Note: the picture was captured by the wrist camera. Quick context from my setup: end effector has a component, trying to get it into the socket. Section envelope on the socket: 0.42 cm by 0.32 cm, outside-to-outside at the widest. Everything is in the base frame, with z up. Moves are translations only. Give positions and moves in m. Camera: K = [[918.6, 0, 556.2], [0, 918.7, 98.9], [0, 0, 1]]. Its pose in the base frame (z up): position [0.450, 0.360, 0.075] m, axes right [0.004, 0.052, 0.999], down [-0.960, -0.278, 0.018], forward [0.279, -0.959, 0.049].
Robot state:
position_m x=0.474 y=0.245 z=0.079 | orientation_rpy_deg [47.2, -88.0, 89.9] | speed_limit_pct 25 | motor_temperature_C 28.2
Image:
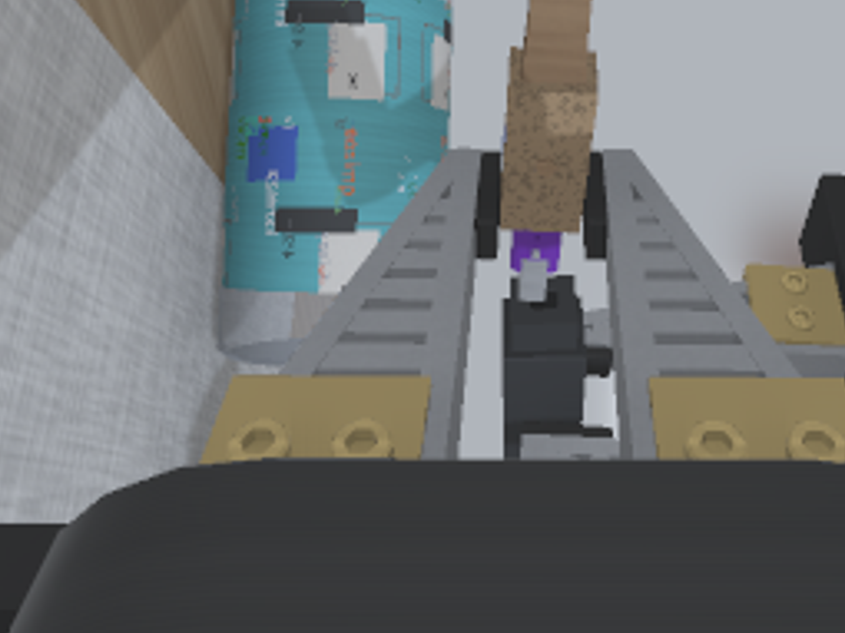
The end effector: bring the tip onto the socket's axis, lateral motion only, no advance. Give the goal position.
x=0.481 y=0.240 z=0.081
